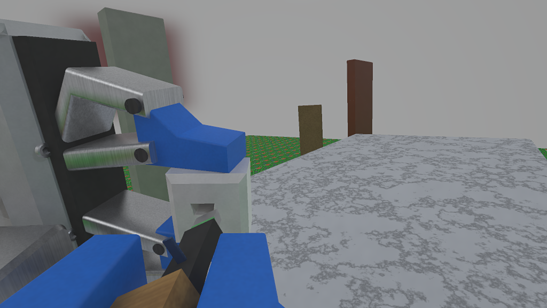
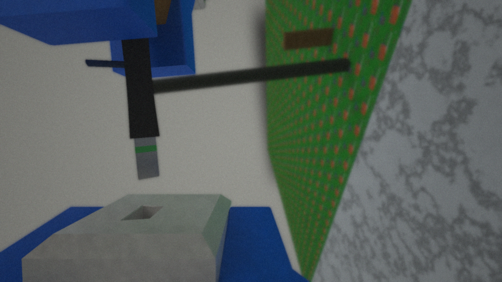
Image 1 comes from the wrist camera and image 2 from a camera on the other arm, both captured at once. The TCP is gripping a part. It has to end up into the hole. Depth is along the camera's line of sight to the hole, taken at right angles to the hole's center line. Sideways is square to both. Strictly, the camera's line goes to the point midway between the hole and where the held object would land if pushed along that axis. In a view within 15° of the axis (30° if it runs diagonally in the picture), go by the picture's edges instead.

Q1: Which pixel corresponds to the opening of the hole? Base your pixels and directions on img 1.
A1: (202, 209)
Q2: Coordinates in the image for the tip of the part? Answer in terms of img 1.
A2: (210, 217)
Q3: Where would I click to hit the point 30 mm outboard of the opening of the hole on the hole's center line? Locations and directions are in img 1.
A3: (165, 291)
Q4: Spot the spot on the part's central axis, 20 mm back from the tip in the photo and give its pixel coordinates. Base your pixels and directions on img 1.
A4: (189, 265)
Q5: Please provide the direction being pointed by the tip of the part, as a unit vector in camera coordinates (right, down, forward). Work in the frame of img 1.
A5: [-0.02, -0.26, 0.97]
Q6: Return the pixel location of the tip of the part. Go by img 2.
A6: (148, 176)
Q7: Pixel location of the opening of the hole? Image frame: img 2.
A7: (144, 212)
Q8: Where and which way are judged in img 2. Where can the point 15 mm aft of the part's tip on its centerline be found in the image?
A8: (140, 97)
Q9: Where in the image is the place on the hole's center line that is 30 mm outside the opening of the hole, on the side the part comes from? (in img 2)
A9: (141, 40)
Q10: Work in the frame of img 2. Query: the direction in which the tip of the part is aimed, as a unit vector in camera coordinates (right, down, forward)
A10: [0.08, 1.00, 0.04]
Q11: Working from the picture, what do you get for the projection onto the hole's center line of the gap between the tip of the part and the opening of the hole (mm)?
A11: 5.7
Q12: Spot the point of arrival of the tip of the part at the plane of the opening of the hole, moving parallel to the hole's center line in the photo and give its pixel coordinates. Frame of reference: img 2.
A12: (149, 205)
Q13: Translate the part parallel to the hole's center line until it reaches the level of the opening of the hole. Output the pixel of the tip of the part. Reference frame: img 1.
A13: (214, 207)
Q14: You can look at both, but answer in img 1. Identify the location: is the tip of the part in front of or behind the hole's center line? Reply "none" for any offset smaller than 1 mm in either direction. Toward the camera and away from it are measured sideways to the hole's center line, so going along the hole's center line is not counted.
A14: In front
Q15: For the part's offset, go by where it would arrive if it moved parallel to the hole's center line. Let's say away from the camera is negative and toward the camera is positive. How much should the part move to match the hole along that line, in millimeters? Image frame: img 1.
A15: -2.2 mm
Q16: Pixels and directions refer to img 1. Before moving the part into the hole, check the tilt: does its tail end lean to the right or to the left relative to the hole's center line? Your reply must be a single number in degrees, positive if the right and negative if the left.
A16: -2
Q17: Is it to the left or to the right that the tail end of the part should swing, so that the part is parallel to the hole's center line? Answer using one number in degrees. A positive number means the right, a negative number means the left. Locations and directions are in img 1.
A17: +2
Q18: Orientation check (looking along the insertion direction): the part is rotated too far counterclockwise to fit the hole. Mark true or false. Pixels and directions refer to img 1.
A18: True
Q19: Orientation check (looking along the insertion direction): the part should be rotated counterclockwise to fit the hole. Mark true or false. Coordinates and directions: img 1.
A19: False
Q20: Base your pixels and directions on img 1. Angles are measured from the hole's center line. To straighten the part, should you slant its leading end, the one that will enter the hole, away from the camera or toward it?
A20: toward
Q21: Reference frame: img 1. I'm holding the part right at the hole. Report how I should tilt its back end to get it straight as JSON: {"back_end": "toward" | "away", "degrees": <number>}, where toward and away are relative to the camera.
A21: {"back_end": "away", "degrees": 4}
